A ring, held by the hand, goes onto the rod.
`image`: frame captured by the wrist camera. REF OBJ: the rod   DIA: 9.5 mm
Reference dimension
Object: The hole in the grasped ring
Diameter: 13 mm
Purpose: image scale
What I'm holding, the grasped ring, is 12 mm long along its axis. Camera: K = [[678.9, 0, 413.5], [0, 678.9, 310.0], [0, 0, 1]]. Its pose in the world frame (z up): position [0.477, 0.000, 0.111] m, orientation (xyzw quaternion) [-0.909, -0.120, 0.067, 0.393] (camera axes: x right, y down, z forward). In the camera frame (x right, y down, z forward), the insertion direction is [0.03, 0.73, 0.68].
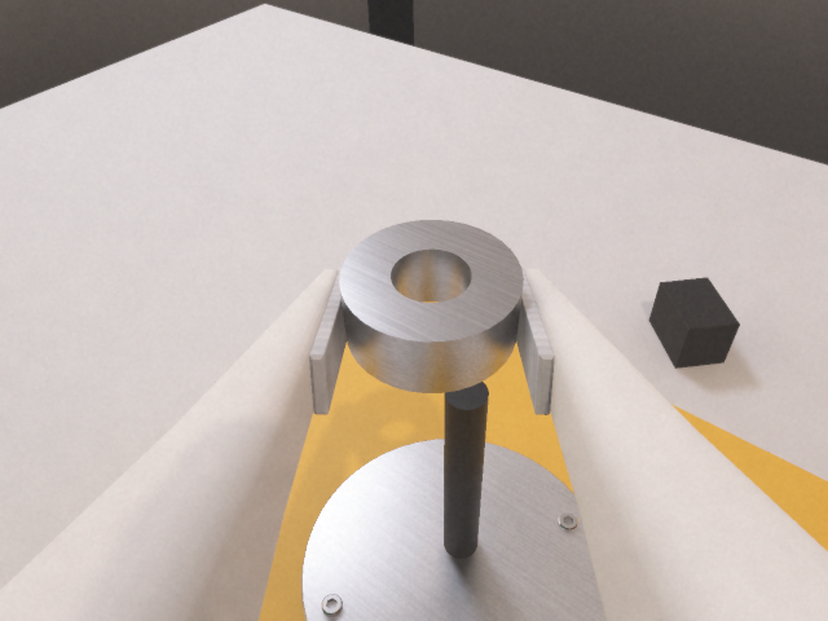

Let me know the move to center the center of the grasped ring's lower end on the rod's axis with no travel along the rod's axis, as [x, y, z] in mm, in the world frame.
[4.3, 12.2, 0.0]
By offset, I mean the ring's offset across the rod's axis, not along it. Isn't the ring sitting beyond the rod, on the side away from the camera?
No
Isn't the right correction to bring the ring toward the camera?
No
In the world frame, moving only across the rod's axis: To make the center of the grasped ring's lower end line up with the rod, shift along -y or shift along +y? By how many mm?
12.2 mm +y
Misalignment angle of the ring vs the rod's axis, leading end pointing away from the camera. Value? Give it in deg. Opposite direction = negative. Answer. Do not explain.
1
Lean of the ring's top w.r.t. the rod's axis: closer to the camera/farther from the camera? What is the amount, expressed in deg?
1° closer
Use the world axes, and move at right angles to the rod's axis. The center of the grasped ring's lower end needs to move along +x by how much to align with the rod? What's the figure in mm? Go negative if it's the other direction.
4.3
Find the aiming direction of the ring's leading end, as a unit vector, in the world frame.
[-0.01, 0.02, -1.00]
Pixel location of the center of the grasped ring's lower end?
(431,327)
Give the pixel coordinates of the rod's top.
(466,392)
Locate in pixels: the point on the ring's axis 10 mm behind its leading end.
(431,284)
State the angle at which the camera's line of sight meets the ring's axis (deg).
44
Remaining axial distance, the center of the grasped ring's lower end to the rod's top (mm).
30.0 mm
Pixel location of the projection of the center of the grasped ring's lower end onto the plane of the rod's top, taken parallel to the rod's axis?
(432,433)
